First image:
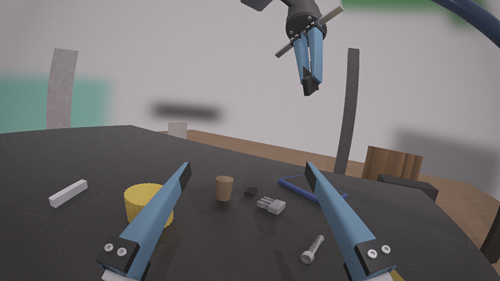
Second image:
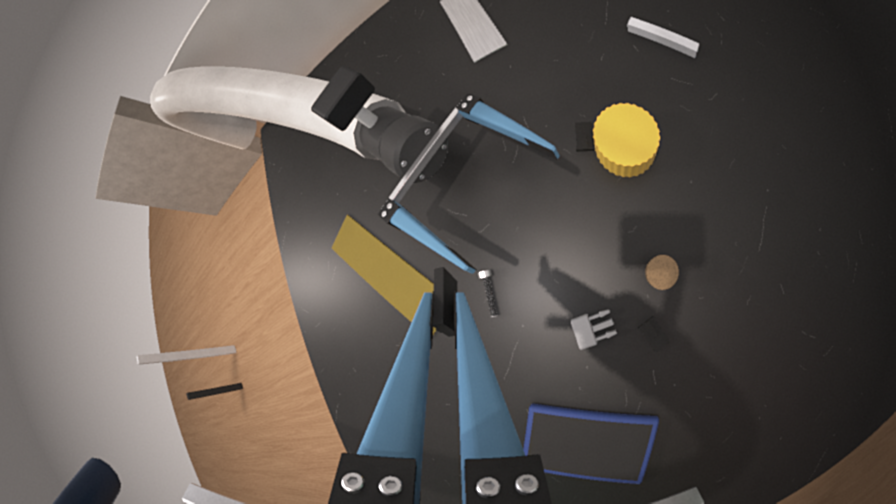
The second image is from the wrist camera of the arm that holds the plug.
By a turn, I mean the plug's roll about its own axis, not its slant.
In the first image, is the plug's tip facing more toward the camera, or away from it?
Toward

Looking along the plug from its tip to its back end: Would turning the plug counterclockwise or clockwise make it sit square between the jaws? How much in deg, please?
Counterclockwise, 25°
